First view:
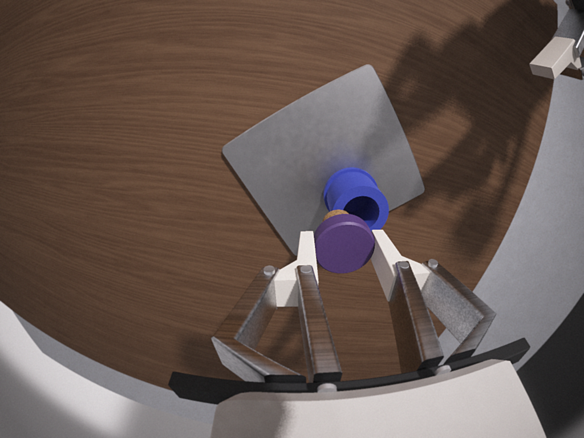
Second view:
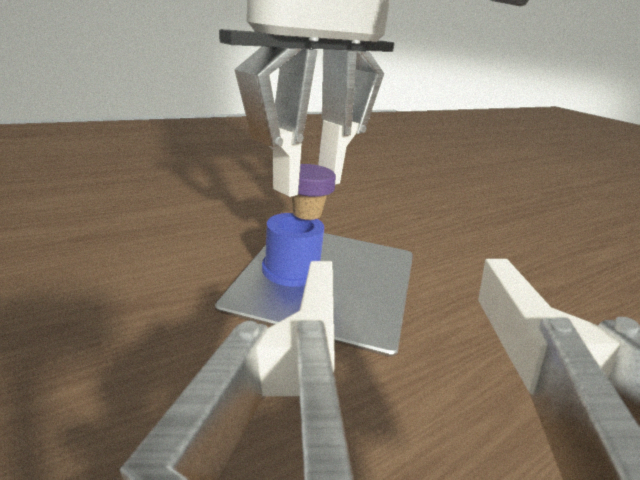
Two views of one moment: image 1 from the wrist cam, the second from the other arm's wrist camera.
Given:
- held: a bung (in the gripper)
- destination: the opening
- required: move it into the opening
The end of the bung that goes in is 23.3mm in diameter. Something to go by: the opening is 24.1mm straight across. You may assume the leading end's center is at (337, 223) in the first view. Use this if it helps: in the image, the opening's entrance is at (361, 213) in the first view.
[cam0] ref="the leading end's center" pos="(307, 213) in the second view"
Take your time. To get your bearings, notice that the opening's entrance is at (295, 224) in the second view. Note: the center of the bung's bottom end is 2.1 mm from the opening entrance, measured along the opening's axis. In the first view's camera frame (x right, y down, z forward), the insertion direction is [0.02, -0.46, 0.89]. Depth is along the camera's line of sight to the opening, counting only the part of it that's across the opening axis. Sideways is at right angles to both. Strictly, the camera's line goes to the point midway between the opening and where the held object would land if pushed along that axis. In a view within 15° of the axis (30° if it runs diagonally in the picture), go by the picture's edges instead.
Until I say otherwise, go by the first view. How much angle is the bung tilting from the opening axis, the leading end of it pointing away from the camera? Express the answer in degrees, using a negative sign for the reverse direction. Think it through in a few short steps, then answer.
If it were straight, the bung would be seen about 30° from end-on
It's seen about 30° from end-on
Its rear end leans 30 - 30 = 0°
Answer: 0
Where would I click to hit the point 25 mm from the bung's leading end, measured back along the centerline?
(343, 245)
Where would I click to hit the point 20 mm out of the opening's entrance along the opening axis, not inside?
(369, 229)
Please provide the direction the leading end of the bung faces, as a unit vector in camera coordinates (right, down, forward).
[0.02, -0.46, 0.89]
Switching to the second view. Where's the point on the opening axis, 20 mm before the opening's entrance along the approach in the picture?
(298, 195)
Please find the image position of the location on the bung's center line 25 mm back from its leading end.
(310, 178)
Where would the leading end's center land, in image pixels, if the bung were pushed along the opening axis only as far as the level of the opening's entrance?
(306, 216)
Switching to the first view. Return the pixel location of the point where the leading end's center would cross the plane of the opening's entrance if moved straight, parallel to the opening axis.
(336, 221)
